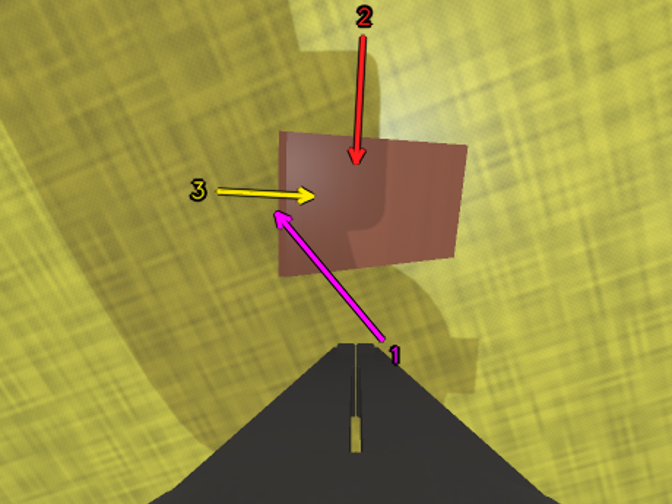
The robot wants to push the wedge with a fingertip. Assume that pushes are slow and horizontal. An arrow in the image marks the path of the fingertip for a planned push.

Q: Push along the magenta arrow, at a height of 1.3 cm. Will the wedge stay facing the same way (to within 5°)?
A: No
